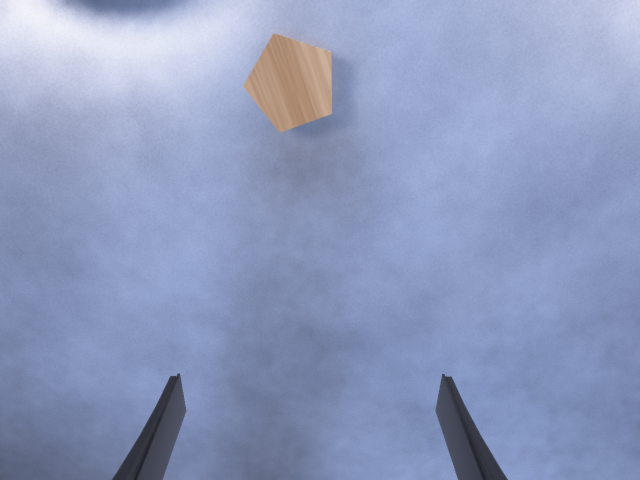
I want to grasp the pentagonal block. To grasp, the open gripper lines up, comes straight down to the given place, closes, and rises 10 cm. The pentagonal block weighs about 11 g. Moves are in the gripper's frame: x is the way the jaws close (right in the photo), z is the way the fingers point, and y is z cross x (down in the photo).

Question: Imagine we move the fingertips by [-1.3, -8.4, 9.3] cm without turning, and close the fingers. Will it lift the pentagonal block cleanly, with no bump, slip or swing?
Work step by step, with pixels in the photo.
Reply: Open fingertips: [188, 85] and [376, 87]
Their height above the table: 0.6 cm
Way in: clear.
The fingers overlap it by 1.2 cm from their tips.
Width at the pads: 3.6 cm
Once gripped, the pads press on it head-on.
Weight: about 11 g
Center of mass: [293, 82], 0.2 cm horizontally from the middle of where it's gripped
The pads can hold that.
Answer: Yes.

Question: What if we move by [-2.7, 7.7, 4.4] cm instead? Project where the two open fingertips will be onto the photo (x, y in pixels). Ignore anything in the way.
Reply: [173, 440] and [339, 440]

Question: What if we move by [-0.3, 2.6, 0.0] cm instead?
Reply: [184, 447] and [420, 447]

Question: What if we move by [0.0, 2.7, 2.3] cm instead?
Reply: [208, 399] and [413, 399]

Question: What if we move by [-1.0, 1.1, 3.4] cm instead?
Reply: [186, 347] and [388, 347]
